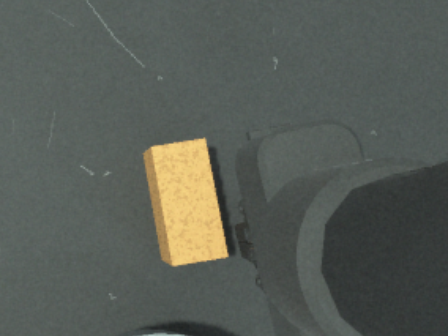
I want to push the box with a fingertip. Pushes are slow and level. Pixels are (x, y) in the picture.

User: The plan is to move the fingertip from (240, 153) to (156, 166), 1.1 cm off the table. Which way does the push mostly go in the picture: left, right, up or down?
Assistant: left

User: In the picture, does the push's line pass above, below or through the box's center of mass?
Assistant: Above it

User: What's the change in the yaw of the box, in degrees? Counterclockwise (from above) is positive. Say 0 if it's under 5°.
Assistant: 30
